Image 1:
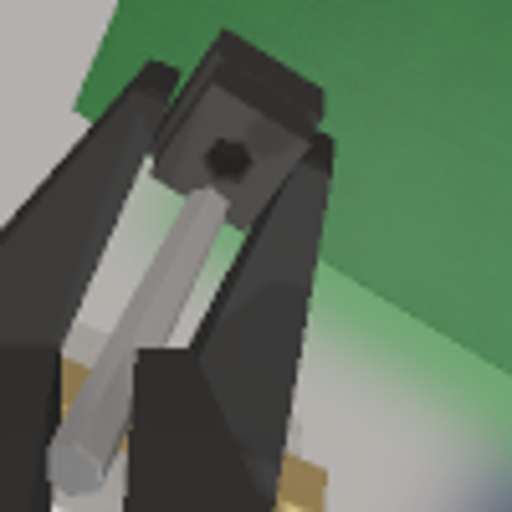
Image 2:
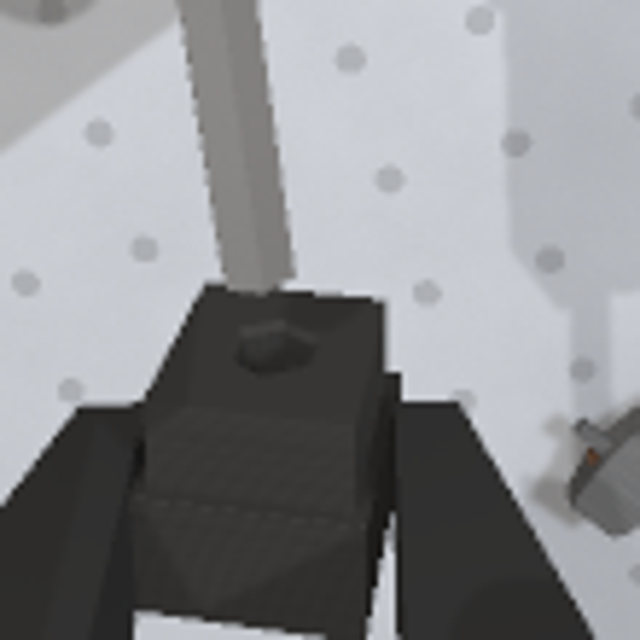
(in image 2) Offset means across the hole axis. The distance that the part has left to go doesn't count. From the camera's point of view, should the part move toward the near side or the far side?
Toward the far side.
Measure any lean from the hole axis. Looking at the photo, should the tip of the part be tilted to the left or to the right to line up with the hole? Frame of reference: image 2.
To the left.
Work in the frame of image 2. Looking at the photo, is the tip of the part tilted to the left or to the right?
To the right.
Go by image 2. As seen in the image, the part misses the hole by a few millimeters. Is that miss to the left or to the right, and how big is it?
To the left, 1.2 mm
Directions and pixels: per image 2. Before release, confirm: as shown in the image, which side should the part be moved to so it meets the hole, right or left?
Right
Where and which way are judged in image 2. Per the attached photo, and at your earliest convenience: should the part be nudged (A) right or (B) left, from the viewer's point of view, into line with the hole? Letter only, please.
A
